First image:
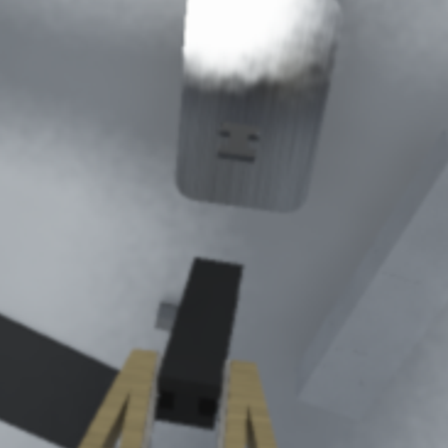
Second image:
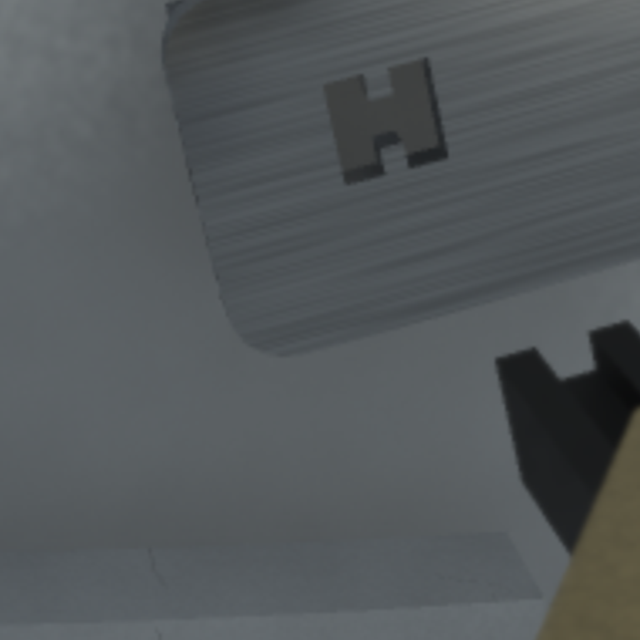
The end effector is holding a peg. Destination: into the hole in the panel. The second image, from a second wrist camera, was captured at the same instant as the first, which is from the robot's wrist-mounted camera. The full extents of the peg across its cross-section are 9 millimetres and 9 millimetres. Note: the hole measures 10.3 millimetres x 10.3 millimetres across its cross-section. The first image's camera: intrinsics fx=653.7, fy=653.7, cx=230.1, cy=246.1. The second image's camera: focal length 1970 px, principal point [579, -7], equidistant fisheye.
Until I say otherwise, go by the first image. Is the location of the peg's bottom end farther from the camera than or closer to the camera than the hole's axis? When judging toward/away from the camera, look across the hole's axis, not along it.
farther
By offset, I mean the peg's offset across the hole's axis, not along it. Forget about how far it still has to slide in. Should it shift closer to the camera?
Yes
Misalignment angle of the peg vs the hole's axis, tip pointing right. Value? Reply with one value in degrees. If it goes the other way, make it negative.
3
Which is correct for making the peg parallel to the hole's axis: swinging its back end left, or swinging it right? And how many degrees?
right, 3°
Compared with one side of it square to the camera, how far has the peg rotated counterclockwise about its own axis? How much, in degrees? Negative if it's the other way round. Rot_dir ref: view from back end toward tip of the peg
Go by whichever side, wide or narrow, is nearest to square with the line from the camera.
5
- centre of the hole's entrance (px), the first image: [237, 142]
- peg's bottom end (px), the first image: [216, 281]
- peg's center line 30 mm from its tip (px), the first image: [187, 397]
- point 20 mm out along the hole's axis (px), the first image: [232, 175]
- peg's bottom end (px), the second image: [574, 401]
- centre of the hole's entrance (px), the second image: [386, 121]
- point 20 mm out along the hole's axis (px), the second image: [435, 189]
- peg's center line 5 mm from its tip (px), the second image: [597, 430]
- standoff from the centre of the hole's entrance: 62.7 mm
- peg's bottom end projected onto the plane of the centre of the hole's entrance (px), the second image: [376, 125]
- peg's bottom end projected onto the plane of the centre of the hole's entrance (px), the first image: [237, 146]
